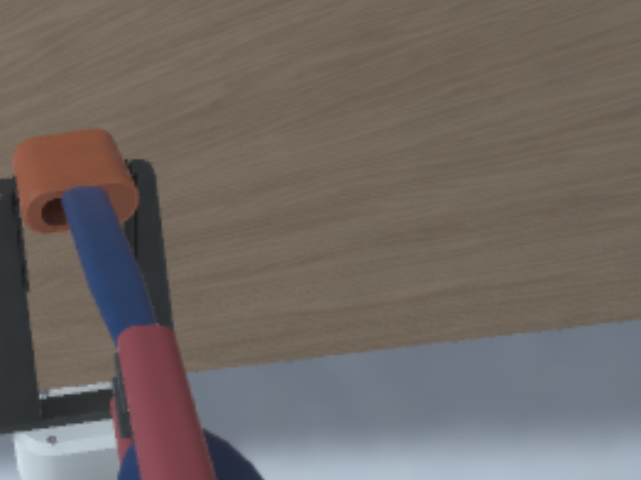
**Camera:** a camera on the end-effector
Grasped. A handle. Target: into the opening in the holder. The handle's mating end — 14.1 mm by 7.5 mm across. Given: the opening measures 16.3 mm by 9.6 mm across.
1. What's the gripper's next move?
Roll the handle 6° counterclockwise, as seen from its rear end. Shift the handle 6.2 mm left and 4.7 mm to the far side. Then slide it straight in.
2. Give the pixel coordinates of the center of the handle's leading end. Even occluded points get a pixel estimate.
(82, 193)
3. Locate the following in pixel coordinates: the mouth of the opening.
(66, 210)
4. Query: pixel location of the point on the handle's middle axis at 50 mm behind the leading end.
(116, 282)
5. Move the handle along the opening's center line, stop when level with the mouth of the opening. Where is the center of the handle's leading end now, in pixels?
(82, 191)
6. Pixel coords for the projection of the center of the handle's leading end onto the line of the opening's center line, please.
(67, 212)
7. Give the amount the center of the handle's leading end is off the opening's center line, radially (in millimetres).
7.8 mm
